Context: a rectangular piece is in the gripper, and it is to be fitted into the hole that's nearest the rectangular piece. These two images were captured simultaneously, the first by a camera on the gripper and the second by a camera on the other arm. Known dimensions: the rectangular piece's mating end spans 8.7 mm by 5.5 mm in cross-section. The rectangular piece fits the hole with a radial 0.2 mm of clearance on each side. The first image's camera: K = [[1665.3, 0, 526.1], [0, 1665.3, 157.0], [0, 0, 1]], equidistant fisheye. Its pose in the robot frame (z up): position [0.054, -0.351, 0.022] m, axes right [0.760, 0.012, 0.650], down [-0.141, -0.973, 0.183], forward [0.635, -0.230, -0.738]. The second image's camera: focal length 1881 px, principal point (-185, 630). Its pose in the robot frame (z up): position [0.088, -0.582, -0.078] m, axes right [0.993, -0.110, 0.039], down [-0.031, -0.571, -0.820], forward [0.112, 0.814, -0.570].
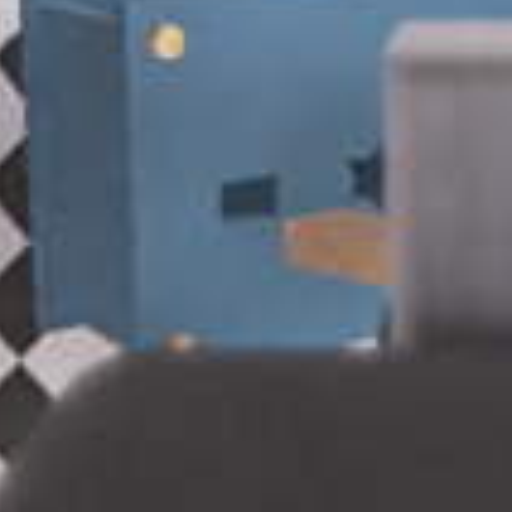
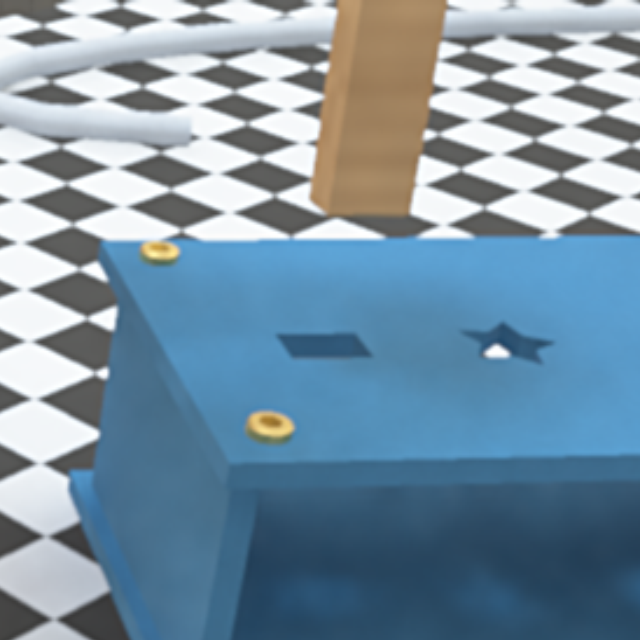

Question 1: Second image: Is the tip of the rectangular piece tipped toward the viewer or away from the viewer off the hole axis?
toward

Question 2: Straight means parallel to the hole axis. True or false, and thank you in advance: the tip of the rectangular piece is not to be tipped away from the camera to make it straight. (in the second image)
False
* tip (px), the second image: (358, 211)
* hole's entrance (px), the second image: (324, 345)
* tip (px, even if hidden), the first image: (313, 235)
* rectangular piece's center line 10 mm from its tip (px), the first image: (357, 244)

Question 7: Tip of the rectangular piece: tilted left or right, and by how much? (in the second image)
Right by 3°
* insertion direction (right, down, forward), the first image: [-0.65, -0.18, 0.74]
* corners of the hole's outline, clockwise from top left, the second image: (275, 334), (355, 333), (374, 357), (292, 358)

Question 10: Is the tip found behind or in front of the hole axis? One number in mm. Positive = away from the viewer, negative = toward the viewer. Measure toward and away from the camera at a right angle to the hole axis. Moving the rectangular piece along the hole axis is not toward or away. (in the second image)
-1
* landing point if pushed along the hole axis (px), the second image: (327, 351)
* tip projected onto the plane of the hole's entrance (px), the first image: (249, 210)
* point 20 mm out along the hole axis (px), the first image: (332, 232)
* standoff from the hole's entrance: 16 mm

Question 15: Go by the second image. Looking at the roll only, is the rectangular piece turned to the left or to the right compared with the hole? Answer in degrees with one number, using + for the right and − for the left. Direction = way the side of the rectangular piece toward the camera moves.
1
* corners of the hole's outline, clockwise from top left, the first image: (219, 184), (276, 174), (277, 215), (221, 226)

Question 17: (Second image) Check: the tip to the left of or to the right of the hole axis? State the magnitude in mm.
right, 1 mm
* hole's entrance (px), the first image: (249, 200)
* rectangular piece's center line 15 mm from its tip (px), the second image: (383, 58)
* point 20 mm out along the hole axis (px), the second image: (362, 164)
